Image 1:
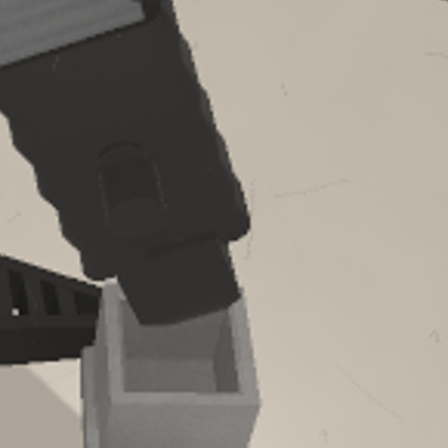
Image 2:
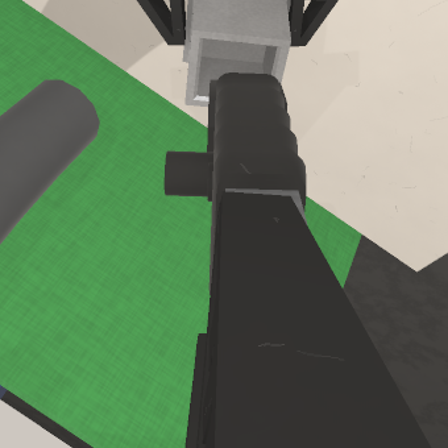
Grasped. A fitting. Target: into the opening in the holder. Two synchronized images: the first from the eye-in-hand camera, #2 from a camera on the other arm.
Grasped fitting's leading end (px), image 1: [192, 293]
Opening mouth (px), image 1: [179, 342]
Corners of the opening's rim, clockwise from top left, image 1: [121, 297], [228, 298], [241, 389], [128, 387]
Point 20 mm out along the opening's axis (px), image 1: [200, 248]
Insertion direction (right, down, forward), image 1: [-0.08, 0.68, 0.72]
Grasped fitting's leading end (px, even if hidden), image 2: [242, 105]
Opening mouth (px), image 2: [235, 74]
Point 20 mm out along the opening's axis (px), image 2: [235, 141]
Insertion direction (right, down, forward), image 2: [-0.02, -0.68, 0.73]
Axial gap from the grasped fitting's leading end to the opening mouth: 8.9 mm
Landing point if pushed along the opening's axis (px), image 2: [242, 77]
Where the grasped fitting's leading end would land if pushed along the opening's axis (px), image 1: [183, 333]
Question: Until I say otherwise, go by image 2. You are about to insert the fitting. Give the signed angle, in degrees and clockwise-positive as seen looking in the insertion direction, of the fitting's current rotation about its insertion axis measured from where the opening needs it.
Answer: -5°
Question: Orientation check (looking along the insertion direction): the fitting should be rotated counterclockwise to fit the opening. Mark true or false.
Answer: False
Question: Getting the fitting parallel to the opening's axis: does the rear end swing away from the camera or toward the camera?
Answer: Away
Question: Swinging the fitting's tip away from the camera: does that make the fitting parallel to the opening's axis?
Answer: No
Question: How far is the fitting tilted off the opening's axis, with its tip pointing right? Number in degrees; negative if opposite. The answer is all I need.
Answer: -1
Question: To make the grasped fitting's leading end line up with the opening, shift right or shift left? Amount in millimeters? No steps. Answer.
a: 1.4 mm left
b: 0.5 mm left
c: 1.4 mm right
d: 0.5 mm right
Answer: a
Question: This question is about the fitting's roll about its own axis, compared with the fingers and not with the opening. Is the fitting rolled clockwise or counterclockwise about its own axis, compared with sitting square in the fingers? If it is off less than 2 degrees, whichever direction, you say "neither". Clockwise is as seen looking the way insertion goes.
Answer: Counterclockwise
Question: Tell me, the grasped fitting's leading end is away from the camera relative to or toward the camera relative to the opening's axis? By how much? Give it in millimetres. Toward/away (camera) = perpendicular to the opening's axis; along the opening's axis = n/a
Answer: 0.8 mm away
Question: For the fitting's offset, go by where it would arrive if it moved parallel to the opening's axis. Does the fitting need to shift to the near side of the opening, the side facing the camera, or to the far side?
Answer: near
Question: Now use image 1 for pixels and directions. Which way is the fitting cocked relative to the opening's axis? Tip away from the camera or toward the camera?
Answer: Away
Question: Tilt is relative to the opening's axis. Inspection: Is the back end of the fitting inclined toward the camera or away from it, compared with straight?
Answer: The back end is inclined 8° toward the camera.
